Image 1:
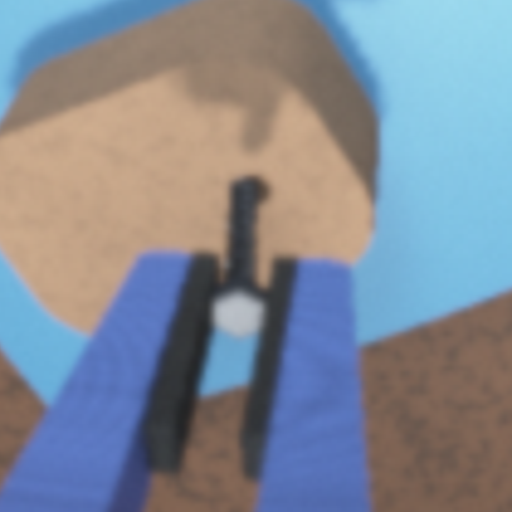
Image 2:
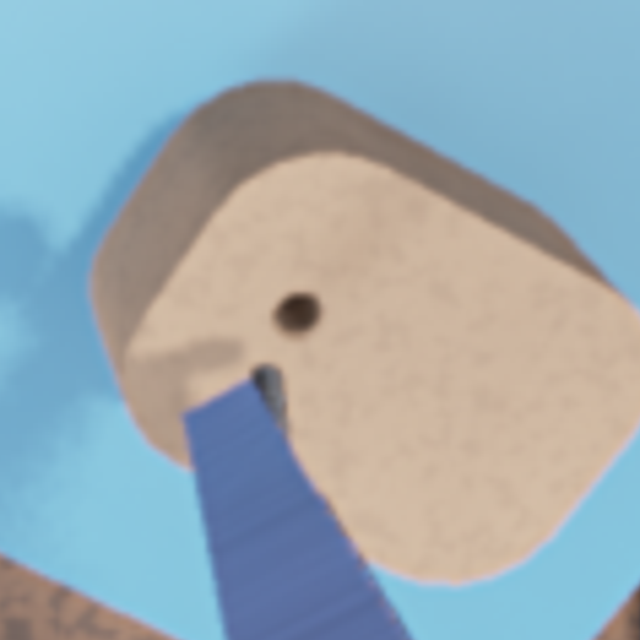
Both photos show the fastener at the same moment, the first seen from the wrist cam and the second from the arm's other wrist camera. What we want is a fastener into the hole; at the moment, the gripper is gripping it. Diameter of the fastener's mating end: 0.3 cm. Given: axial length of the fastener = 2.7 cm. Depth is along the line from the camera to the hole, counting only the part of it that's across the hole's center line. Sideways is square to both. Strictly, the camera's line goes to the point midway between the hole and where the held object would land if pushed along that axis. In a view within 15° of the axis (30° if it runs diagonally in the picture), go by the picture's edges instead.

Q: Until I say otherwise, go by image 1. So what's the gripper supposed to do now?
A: Tilt the fastener's back end 5° left and 9° away from the camera, pivoting on its tip. Shift the fastener 1.0 mm right and 4.8 mm away from the camera. Then push it straight in.
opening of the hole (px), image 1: (251, 192)
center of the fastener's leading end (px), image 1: (243, 188)
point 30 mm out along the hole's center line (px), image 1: (211, 361)
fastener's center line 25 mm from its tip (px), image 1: (240, 305)
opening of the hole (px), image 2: (299, 315)
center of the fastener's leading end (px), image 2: (265, 377)
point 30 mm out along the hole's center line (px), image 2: (398, 492)
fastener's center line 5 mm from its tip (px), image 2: (268, 403)
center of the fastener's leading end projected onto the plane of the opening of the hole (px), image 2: (248, 342)
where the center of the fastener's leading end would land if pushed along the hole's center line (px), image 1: (251, 156)
